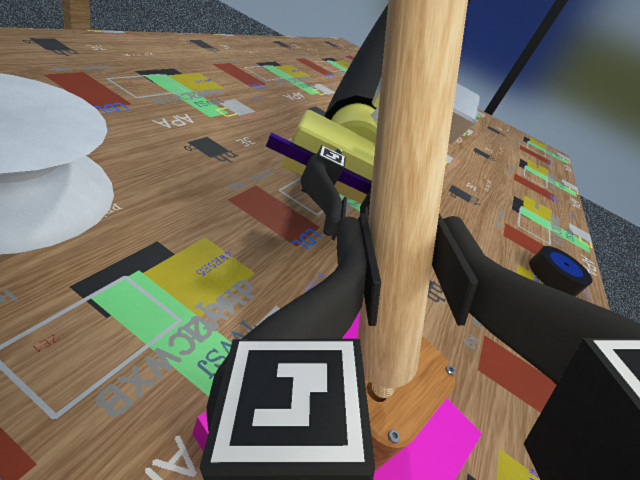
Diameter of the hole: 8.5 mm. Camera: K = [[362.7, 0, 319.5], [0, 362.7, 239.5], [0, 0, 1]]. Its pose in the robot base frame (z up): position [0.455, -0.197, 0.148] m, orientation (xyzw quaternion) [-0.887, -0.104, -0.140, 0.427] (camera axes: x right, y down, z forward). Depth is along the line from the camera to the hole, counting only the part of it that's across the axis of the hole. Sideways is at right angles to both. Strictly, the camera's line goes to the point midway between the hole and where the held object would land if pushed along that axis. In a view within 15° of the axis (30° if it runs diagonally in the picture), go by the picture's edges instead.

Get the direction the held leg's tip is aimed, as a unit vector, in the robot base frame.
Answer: [0.37, -0.03, -0.93]
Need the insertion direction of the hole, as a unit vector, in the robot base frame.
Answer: [0.00, 0.00, -1.00]
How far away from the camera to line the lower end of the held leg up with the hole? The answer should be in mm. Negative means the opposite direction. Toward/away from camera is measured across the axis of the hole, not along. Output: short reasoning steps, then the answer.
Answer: Tip at (383, 388), hole at (377, 390)
Gap along the axis ≈ 5.2 mm
Pushed straight in, it lands at (376, 395)
Its miss has a component of 3.2 px towards the camera
Scale that way ≈ 2.14 px/mm
Offset = 3.2 / 2.14 = 1.5 mm
Answer: 1.5
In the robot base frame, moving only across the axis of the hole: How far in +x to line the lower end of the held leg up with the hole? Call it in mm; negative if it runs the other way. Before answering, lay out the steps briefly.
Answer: Move right ≈ -1.0 mm, along [0.78, -0.63, 0.00]
Move away from the camera ≈ 1.5 mm, along [0.63, 0.78, 0.00]
x: -1.0 × 0.78 + 1.5 × 0.63 = 0.2 mm
Answer: 0.2
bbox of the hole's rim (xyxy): [366, 380, 387, 402]
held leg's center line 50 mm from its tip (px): (394, 285)
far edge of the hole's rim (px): (382, 384)
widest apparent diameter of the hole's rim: 25 px
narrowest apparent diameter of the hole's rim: 18 px
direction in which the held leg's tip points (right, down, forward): [0.04, 0.81, 0.59]
